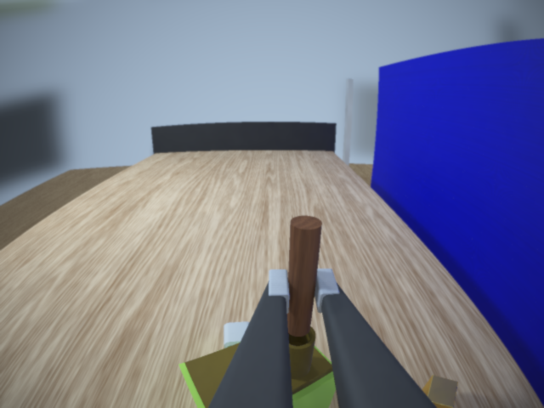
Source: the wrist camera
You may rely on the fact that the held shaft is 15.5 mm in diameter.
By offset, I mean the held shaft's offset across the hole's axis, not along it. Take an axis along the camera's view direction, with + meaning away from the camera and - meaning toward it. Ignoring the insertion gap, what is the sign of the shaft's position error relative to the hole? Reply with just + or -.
+
